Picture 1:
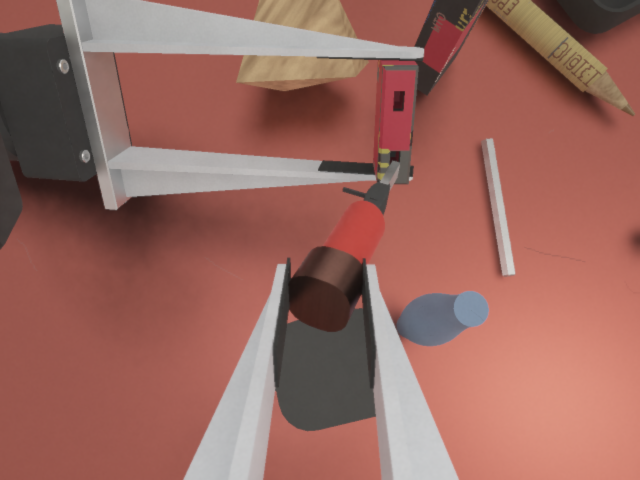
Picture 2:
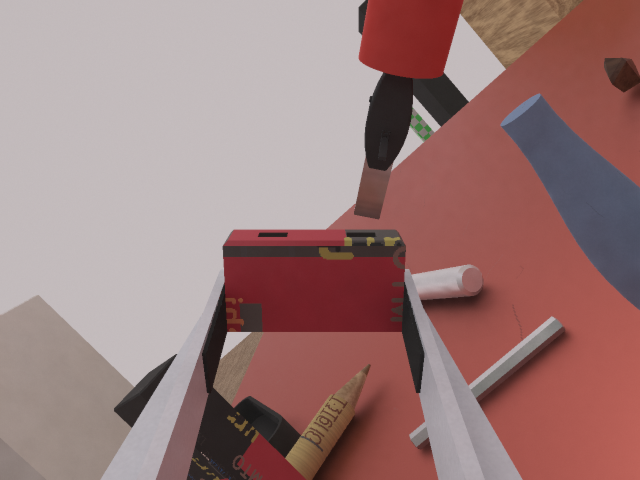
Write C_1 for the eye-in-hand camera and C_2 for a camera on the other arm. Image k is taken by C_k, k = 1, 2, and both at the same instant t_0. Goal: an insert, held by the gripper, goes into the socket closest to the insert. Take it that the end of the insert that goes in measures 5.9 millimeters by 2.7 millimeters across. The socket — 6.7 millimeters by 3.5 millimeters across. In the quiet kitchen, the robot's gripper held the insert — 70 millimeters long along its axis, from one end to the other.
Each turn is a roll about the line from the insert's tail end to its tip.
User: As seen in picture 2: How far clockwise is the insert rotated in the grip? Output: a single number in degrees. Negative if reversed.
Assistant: 6
